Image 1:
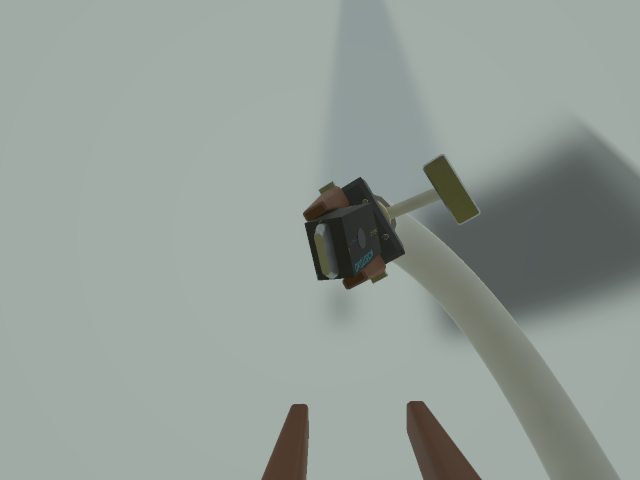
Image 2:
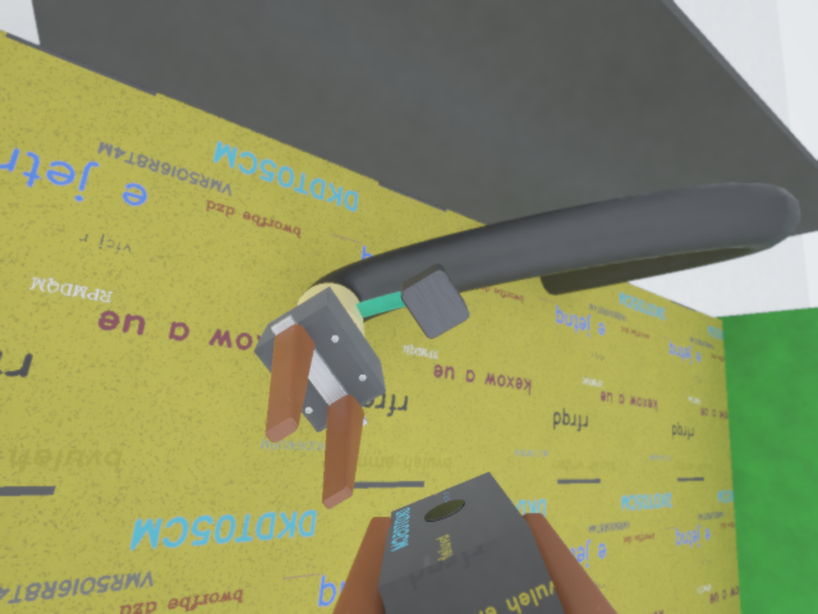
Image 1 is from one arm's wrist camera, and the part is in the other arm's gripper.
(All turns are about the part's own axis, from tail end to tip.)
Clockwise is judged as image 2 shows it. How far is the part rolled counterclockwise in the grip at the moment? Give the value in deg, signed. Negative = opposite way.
20
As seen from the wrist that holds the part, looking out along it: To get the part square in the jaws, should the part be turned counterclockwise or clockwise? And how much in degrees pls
20° clockwise
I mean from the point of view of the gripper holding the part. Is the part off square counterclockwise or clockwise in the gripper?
Counterclockwise
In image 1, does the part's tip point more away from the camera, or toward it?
Toward
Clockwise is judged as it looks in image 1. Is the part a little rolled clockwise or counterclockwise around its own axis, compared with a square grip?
Clockwise
